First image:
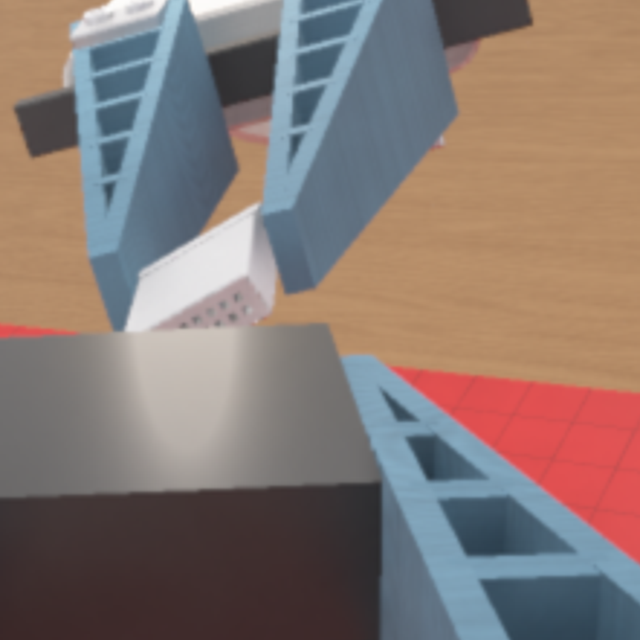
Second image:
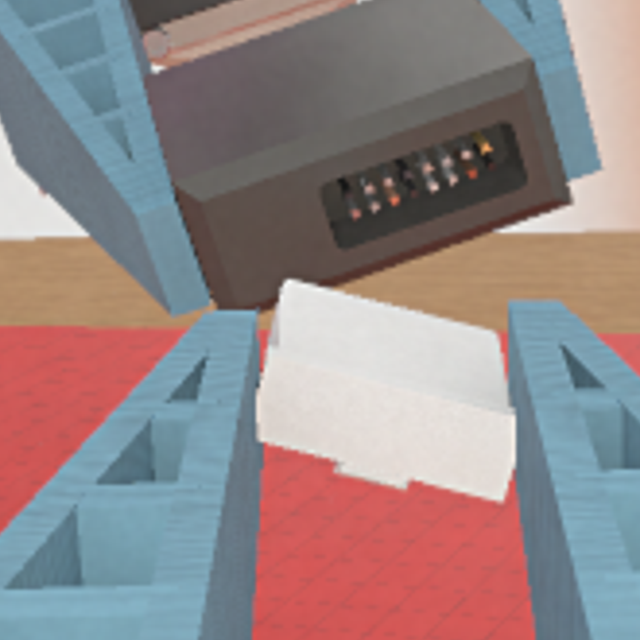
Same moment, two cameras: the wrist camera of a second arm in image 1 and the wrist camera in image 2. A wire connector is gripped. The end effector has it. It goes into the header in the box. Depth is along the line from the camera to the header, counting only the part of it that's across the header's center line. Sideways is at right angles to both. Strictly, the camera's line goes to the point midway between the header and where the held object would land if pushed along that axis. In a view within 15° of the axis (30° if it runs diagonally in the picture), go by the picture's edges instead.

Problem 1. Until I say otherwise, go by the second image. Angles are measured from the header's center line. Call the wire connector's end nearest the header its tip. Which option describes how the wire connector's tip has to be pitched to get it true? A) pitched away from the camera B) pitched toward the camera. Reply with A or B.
B

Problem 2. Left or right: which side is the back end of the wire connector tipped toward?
Left

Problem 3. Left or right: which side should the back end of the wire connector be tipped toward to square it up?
Right

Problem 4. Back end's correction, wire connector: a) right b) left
a

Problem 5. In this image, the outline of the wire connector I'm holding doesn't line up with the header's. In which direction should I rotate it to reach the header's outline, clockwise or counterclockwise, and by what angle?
Counterclockwise, 32°.

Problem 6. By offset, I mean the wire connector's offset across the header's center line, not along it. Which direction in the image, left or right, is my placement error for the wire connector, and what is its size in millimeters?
Left, 10.0 mm

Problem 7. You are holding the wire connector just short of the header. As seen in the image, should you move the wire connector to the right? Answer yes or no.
Yes

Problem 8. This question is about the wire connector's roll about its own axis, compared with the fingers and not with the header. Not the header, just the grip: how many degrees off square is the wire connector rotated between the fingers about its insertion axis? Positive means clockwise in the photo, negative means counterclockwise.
17°
